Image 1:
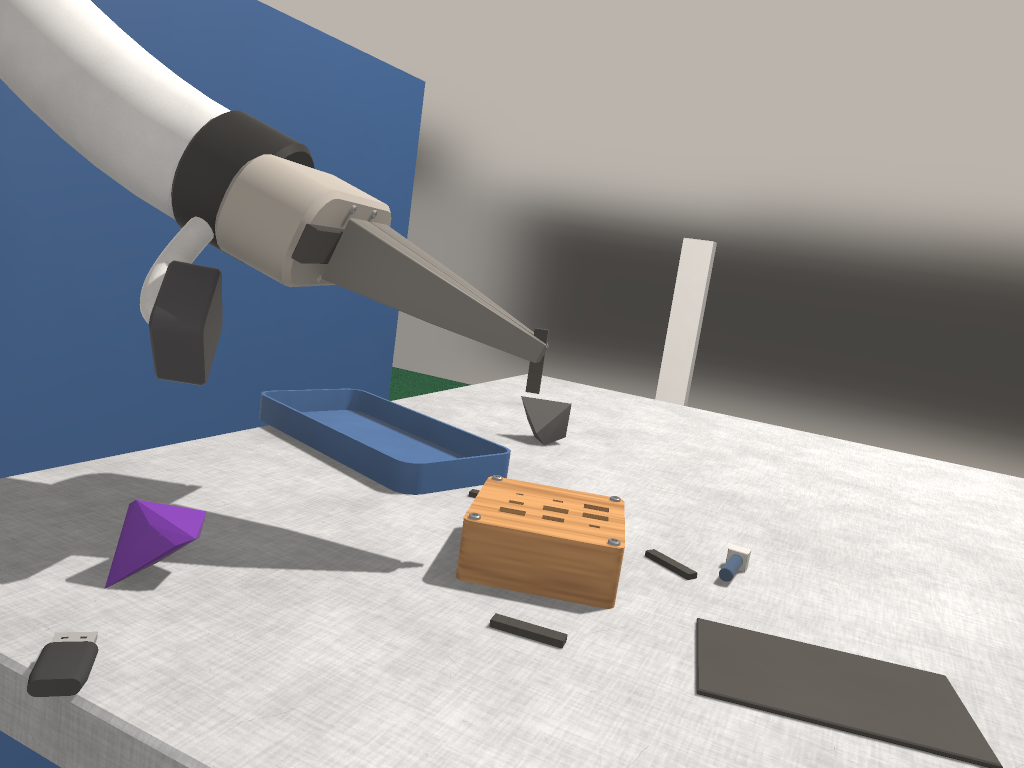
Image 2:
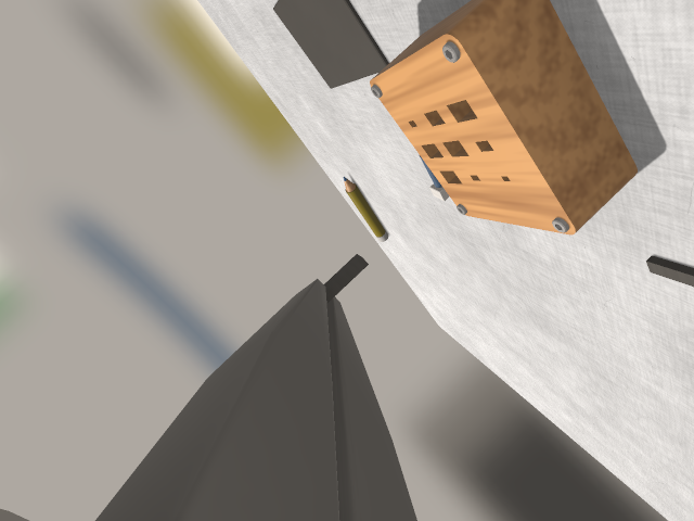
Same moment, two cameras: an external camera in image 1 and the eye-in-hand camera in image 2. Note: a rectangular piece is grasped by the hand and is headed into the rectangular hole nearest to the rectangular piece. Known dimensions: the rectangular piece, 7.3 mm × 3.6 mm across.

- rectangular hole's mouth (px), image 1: (516, 502)
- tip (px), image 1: (532, 392)
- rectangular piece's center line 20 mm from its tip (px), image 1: (537, 355)
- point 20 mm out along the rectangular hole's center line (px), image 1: (521, 467)
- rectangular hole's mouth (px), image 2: (484, 146)
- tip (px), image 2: (362, 258)
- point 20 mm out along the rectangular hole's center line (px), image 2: (445, 182)
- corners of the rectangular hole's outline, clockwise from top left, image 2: (475, 142), (487, 140), (494, 150), (481, 151)
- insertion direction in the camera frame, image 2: [0.73, -0.68, 0.06]
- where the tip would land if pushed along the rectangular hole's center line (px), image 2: (484, 146)
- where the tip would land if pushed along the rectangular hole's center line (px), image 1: (516, 502)
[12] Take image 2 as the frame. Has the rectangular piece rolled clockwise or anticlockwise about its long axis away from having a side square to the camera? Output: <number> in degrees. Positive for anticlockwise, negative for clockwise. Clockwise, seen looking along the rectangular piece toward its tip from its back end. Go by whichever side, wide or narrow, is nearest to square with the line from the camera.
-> -20
